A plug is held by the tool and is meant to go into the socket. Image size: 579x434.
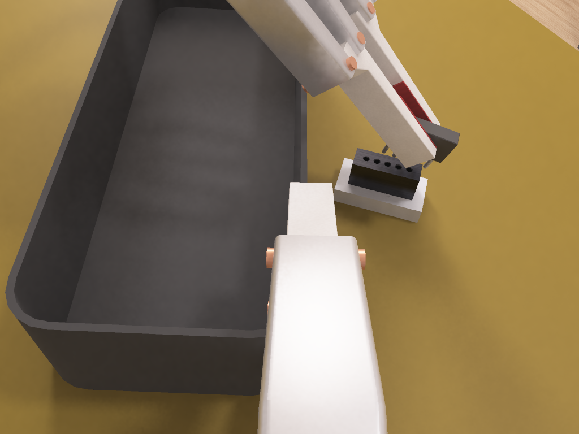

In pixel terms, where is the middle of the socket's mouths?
(387, 164)
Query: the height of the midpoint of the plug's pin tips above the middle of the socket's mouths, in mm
3.4 mm
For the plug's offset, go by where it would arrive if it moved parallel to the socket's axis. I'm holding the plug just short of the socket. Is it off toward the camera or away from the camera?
It's off away from the camera.
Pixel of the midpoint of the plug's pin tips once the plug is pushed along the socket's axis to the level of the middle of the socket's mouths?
(402, 164)
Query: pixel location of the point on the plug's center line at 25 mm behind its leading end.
(427, 130)
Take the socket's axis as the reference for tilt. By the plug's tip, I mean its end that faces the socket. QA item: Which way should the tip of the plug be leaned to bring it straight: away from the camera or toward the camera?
The tip should be leaned 11° toward the camera.
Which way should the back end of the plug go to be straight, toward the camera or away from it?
Away from the camera, by 11°.
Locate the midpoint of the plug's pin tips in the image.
(404, 159)
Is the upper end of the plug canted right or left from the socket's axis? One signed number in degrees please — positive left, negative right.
-12
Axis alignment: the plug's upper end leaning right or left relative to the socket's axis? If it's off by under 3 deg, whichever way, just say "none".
right
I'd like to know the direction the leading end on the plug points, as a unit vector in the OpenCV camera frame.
[-0.19, 0.38, 0.90]
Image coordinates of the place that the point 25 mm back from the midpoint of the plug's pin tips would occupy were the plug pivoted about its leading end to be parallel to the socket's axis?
(418, 118)
